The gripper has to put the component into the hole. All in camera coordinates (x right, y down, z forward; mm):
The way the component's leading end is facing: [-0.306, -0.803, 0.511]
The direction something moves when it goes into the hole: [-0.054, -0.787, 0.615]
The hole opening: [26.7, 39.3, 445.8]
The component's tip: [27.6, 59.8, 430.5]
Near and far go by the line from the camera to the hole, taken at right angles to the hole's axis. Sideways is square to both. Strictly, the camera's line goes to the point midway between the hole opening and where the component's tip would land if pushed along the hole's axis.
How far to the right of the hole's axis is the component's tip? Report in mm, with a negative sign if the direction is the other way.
-0.5
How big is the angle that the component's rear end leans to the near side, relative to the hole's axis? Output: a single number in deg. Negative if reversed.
-7
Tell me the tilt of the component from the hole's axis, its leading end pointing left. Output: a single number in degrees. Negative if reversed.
14
